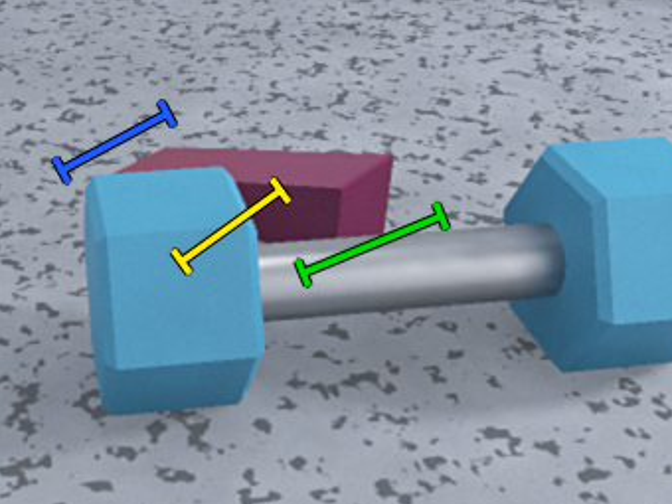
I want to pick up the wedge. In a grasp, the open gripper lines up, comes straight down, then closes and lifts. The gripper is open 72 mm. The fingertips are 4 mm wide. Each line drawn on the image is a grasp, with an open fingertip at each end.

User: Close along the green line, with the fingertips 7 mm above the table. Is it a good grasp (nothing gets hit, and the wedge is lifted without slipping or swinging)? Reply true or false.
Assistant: false
